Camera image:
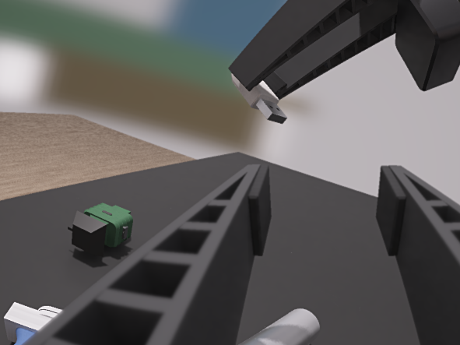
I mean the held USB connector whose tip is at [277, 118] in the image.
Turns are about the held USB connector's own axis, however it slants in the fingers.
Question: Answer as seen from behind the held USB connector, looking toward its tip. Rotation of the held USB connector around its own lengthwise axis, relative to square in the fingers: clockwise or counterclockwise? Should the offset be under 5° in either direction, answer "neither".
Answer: clockwise
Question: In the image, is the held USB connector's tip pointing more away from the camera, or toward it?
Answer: toward
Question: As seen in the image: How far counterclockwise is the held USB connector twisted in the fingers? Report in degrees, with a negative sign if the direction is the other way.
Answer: 24
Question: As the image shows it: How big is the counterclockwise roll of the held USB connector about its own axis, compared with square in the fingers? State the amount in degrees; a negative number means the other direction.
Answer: 24
